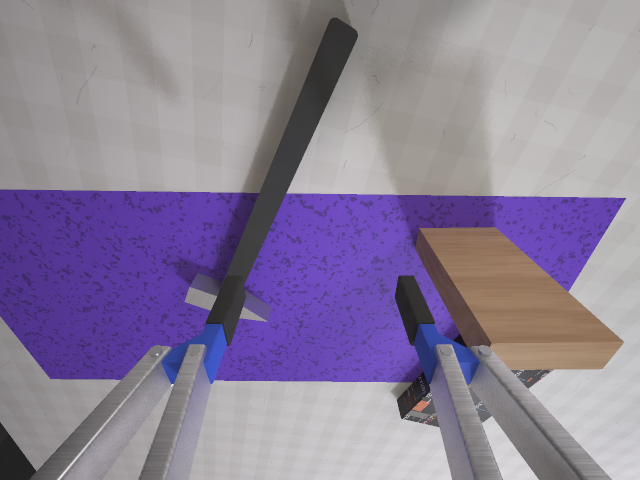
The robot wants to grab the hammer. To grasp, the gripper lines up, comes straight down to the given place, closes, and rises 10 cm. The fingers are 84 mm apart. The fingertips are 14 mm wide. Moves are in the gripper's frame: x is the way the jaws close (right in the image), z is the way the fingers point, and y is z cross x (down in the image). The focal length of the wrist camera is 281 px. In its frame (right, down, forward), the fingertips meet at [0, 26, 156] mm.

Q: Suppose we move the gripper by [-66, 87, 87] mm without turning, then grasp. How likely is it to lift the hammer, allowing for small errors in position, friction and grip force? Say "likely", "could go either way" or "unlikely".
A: unlikely

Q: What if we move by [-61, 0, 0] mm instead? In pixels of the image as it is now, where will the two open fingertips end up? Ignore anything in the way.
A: [135, 286] and [286, 286]

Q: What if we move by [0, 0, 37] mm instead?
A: [257, 250] and [383, 250]
